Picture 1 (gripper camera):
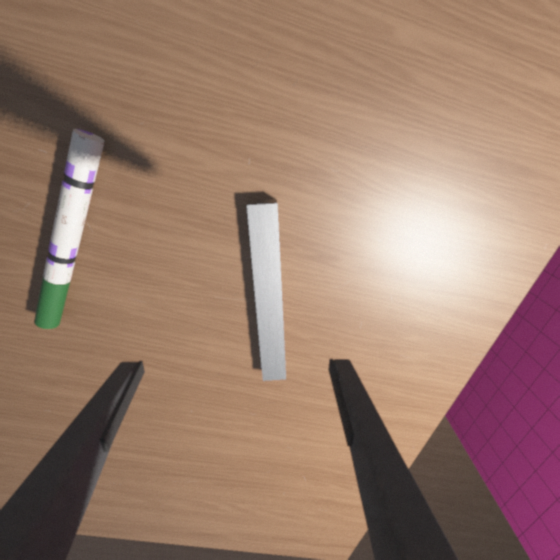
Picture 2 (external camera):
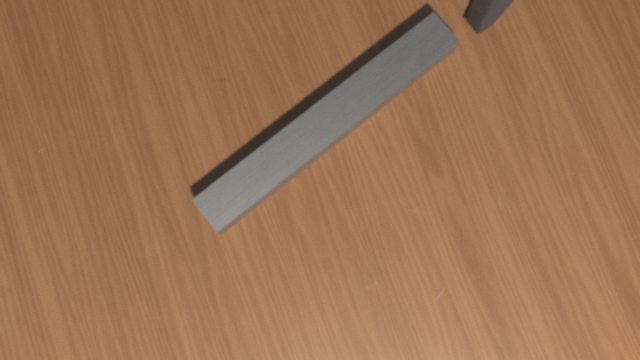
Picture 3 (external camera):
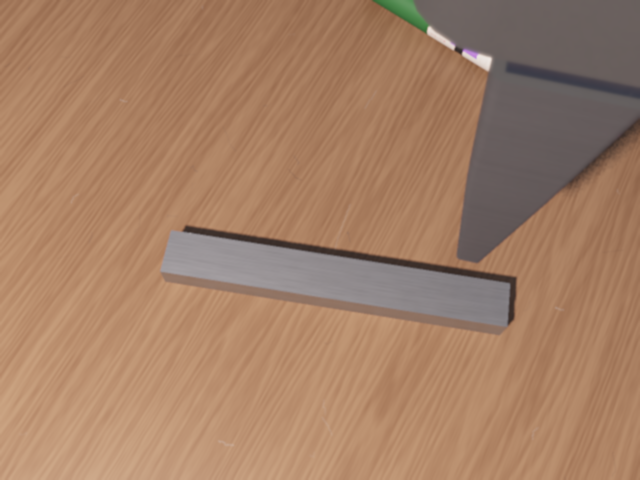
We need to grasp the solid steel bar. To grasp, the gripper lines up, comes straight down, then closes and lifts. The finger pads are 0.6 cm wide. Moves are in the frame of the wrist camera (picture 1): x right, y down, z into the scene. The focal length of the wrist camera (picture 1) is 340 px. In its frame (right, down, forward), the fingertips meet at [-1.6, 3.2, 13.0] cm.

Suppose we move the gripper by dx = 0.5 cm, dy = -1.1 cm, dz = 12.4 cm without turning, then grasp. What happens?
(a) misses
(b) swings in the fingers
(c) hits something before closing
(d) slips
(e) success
e
